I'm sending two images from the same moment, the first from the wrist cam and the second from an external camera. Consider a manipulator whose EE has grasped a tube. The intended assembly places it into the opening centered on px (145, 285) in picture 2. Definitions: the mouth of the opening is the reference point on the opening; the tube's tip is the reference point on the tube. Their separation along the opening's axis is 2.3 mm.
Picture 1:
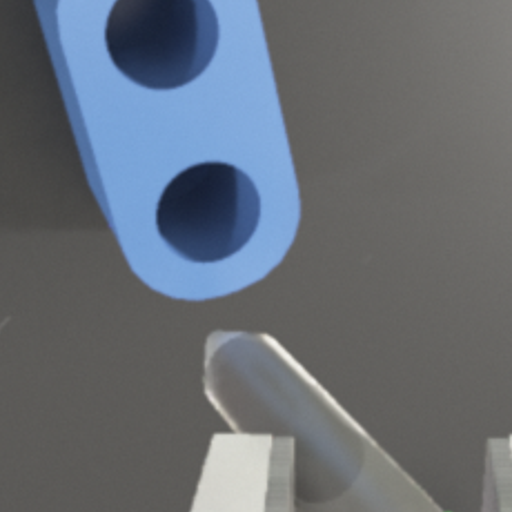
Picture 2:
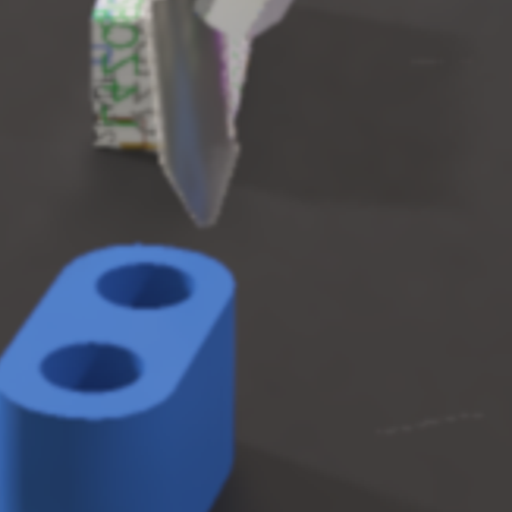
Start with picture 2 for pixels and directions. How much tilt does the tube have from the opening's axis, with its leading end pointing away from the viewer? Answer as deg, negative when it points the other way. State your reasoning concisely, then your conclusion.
Leading end at x=205, y=222
30 mm back along its center line: x=185, y=29
If it were straight, that would be at x=206, y=33
The difference has a component of 5.2 px away from the viewer
At about 2.76 px/mm, that's 5.2 / 2.76 = 1.9 mm
Its tail end leans asin(1.9 / 30) = 4° that way, so its leading end points toward the viewer
=> -4
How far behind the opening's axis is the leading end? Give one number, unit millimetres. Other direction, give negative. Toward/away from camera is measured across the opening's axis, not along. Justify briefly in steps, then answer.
Picture 2: leading end at x=205, y=222, opening at x=145, y=285
Picture 1: leading end at x=216, y=340, opening at x=209, y=212
Let g be the gap along the axis, d the offset away from picture 2's camera, and s the offset to the right in picture 2
s ≈ 8.6 mm
In picture 2 it looks 9.2 mm out along the axis: 0.89 g + 0.46 d = 9.2
In picture 1 it looks 14.6 mm out along the axis: 0.41 g + 0.91 d - 0.07 s = 14.6
Solving: g = 2.2 mm, d = 15.7 mm
=> 15.7
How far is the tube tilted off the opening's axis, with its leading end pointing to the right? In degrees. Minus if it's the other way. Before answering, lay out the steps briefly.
Leading end at x=205, y=222
30 mm back along its center line: x=185, y=29
If it were straight, that would be at x=206, y=33
The difference has a component of 20.5 px to the left
At about 6.95 px/mm, that's 20.5 / 6.95 = 2.9 mm
Its tail end leans asin(2.9 / 30) = 6° that way, so its leading end points to the right
=> 6
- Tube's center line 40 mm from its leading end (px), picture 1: x=351, y=493
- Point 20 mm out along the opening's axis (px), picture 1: x=251, y=267
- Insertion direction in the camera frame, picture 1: [-0.36, -0.31, 0.88]
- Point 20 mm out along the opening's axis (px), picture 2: x=145, y=158
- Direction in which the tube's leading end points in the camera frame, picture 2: [0.11, 0.95, 0.29]
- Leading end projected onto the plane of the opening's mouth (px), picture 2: x=205, y=236
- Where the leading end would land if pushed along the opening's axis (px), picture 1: x=212, y=333
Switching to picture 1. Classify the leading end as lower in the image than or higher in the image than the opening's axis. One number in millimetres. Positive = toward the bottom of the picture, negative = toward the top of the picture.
18.0
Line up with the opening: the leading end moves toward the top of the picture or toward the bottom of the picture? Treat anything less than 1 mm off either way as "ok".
Up
